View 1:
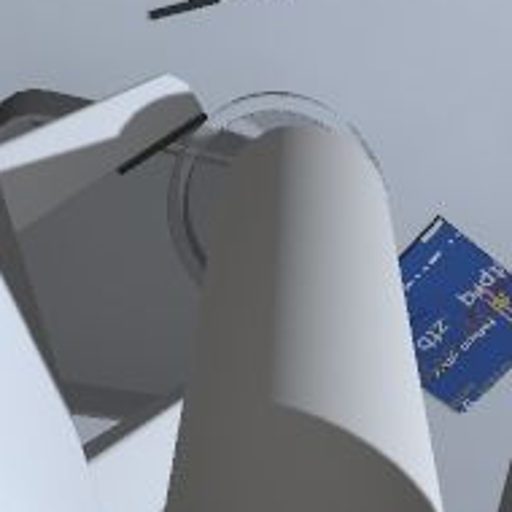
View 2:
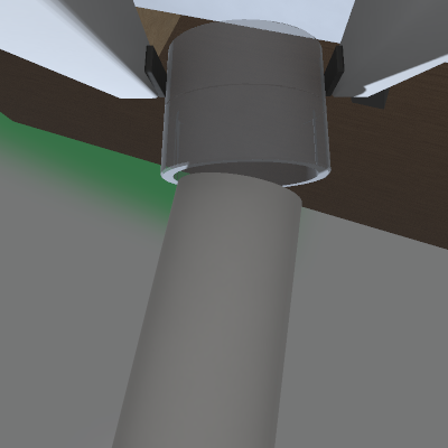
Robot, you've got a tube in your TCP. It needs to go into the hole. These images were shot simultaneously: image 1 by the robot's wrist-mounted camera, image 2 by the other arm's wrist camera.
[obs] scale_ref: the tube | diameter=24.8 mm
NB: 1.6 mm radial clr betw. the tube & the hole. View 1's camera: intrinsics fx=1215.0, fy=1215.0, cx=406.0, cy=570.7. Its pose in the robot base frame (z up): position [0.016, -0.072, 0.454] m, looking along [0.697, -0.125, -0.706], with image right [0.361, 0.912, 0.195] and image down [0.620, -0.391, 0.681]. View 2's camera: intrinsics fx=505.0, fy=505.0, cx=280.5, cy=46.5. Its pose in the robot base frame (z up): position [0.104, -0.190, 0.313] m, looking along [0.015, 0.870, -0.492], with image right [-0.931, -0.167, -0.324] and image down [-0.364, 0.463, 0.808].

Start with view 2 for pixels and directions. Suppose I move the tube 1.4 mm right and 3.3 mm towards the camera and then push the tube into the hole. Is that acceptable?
Not yet. Swing the tube's tail end 10 degrees right and 8 degrees away from the camera, pivoting on its tip. Then make that move, and slide it straight in.
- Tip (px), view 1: (303, 211)
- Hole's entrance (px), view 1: (278, 213)
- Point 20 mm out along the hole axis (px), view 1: (279, 229)
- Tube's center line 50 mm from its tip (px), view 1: (303, 359)
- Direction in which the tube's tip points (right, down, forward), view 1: [-0.07, -0.57, 0.82]
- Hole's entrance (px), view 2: (246, 176)
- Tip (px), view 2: (239, 194)
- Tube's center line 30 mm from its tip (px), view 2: (207, 373)
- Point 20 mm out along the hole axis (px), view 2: (247, 290)
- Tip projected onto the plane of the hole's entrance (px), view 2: (239, 179)
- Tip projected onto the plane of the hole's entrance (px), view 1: (302, 209)

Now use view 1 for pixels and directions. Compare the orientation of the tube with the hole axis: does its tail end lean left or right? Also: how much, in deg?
Left, 1 degree

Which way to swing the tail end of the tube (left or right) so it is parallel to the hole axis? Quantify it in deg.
Right, 1 degree
